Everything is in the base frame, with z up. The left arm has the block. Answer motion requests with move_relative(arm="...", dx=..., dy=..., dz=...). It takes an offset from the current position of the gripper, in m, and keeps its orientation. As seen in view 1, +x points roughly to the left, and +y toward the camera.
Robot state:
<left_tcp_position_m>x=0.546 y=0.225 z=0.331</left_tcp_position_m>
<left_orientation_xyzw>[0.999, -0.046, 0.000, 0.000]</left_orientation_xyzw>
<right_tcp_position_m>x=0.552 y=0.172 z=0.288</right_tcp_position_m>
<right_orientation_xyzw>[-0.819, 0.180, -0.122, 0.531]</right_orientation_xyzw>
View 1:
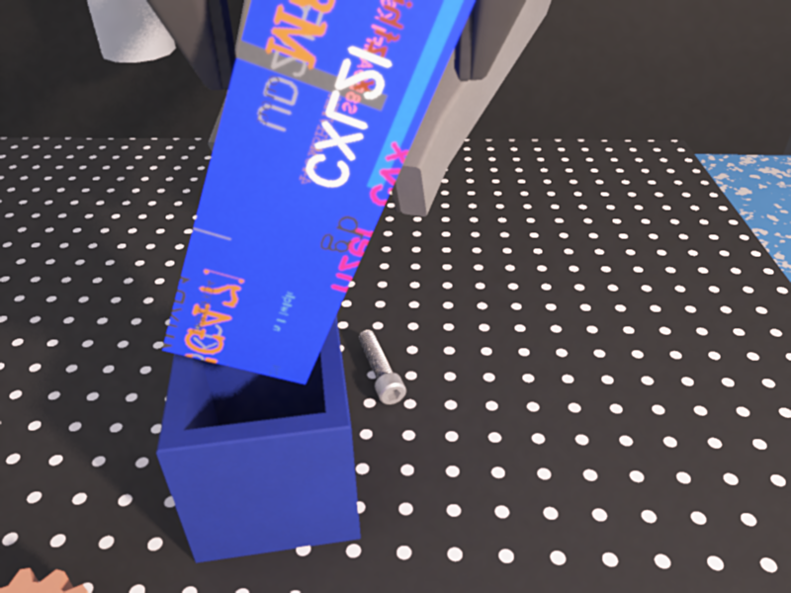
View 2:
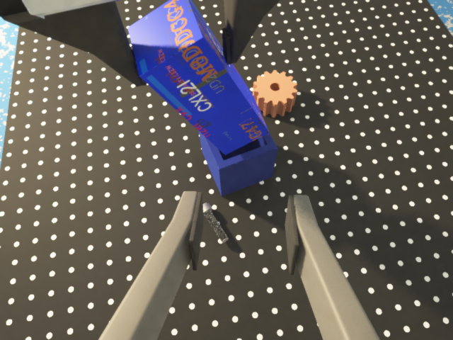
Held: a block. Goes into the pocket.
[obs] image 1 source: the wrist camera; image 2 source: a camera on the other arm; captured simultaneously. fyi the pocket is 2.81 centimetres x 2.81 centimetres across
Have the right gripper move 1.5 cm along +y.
move_relative(arm="right", dx=0.000, dy=0.015, dz=0.000)
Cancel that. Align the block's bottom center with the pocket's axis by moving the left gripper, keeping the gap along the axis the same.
move_relative(arm="left", dx=-0.001, dy=0.002, dz=0.000)
